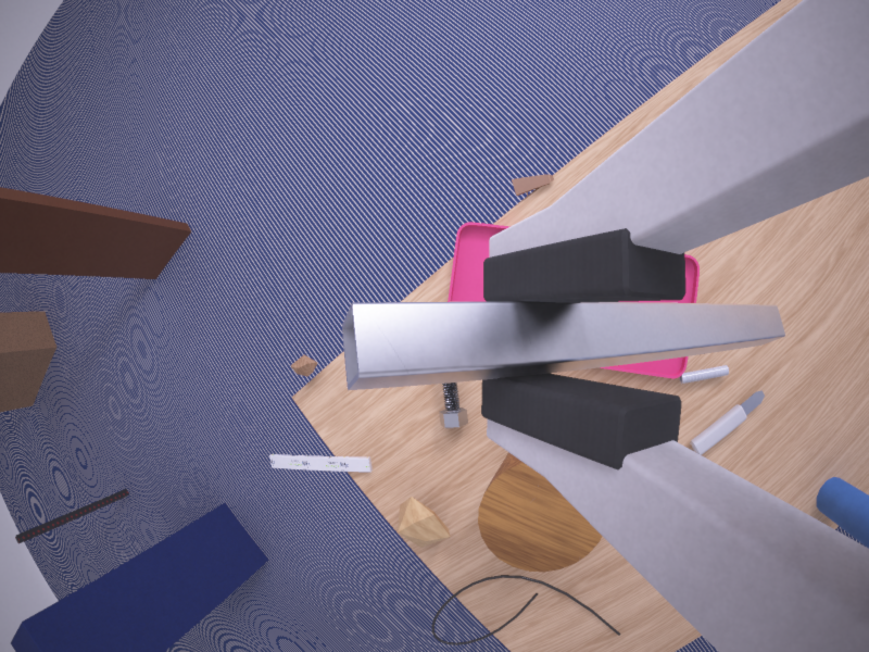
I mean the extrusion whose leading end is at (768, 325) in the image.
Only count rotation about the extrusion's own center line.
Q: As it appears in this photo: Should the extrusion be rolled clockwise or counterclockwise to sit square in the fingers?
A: clockwise
